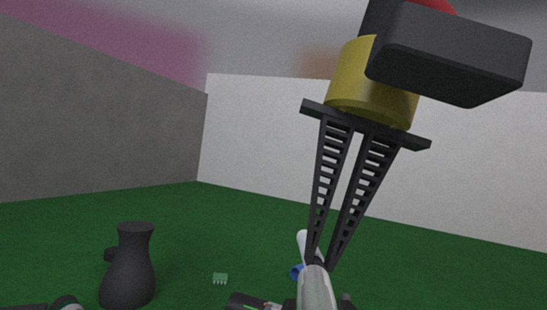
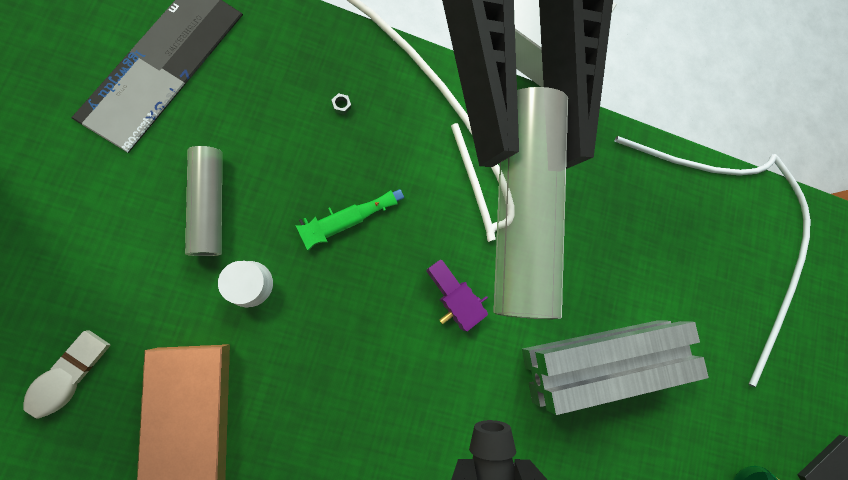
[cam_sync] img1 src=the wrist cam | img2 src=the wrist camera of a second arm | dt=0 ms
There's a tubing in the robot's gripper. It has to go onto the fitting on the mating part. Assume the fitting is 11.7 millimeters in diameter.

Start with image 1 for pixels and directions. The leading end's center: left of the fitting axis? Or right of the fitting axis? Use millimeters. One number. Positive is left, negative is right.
4
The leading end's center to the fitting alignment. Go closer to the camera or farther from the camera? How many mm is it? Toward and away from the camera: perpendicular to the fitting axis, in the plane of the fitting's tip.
8 mm farther
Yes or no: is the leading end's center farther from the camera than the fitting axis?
No
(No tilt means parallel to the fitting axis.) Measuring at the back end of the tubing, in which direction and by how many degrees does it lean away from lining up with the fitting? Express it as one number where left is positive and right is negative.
+4.0°
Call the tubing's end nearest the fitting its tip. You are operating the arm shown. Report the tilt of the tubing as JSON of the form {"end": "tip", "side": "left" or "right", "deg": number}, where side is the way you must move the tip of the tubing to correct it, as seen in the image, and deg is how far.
{"end": "tip", "side": "left", "deg": 4.0}
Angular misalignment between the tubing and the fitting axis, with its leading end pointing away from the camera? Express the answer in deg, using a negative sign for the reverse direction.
-0.2
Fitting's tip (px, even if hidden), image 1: (318, 275)
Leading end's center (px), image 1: (313, 280)
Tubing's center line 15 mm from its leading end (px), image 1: (315, 293)
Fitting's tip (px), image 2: (492, 426)
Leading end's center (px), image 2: (527, 315)
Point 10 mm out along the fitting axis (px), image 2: (492, 386)
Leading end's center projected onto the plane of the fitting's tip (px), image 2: (527, 433)
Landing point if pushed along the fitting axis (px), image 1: (308, 264)
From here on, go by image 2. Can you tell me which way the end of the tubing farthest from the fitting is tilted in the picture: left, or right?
Right
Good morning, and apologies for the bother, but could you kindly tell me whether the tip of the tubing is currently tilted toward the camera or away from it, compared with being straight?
Toward
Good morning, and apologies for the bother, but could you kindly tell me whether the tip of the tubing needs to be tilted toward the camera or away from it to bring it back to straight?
Away
